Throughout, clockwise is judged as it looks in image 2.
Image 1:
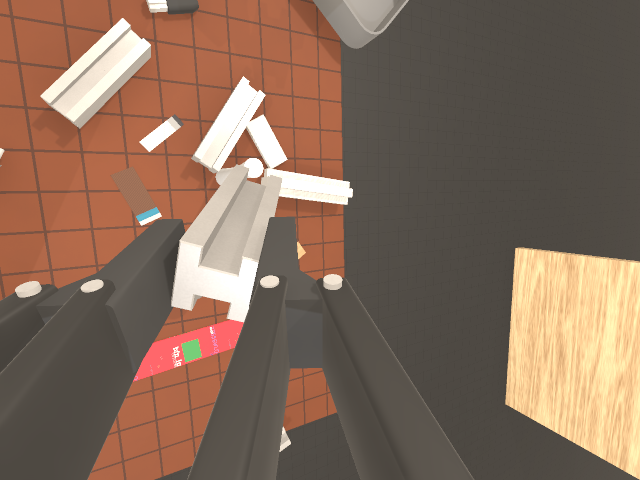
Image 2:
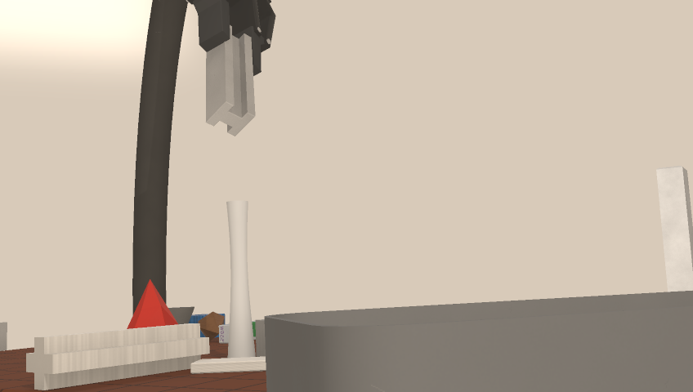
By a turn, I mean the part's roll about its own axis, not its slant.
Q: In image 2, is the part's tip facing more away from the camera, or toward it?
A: Toward
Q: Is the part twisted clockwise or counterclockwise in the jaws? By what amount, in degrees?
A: 19° counterclockwise
